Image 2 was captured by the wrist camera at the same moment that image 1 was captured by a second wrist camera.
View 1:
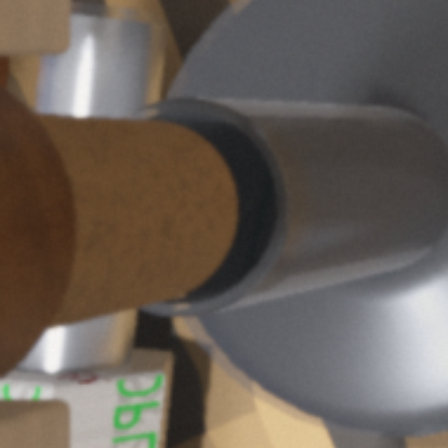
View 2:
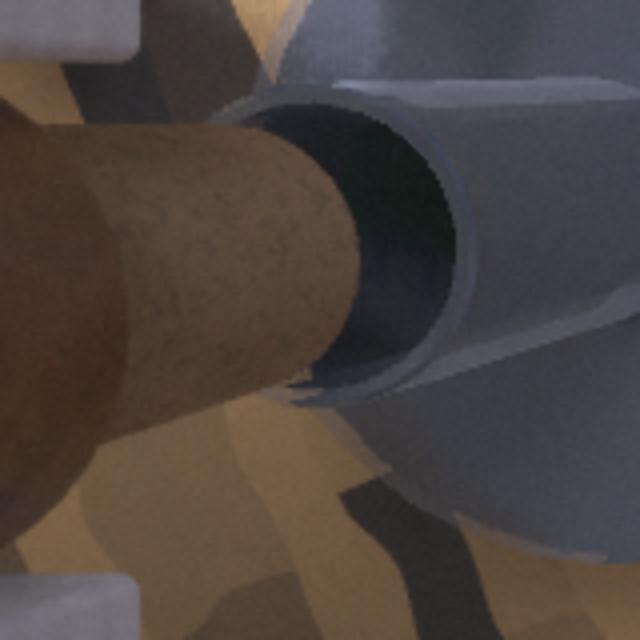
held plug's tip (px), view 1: (147, 211)
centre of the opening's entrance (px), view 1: (181, 207)
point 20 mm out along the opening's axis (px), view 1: (26, 222)
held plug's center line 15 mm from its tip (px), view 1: (23, 223)
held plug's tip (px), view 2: (222, 259)
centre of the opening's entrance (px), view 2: (310, 247)
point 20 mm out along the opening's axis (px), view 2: (91, 284)
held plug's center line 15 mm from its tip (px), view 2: (41, 289)
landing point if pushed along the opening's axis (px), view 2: (291, 248)
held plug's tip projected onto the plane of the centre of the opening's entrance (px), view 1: (194, 206)
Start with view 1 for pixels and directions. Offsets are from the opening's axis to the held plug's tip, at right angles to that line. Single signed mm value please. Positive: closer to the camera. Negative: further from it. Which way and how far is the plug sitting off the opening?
1.3
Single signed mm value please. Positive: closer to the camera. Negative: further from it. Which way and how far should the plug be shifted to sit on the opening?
-1.3
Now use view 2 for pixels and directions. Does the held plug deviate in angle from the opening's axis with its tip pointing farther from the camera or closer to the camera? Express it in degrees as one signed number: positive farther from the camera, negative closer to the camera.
0.0
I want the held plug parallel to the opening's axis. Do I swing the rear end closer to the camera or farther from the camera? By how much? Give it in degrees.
0.0 deg
